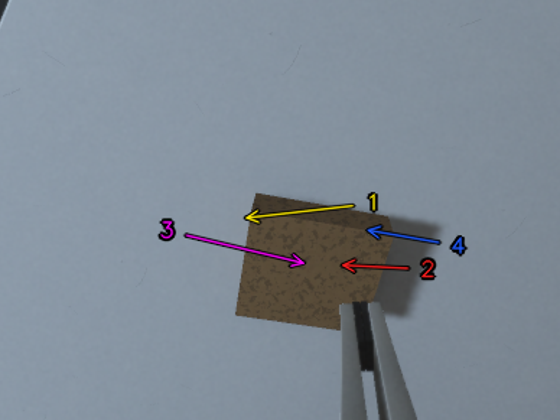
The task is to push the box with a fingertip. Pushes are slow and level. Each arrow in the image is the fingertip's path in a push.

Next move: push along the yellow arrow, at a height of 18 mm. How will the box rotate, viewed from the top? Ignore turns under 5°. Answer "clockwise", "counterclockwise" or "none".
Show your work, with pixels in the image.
The push goes from (353, 205) to (246, 217).
In the image, it goes mostly left.
The center of mass is at (311, 266). Projected to the push's height, it's at (311, 272).
The push's line passes above the center of mass.
Pushing left, above the center of mass, turns it counterclockwise.
Answer: counterclockwise
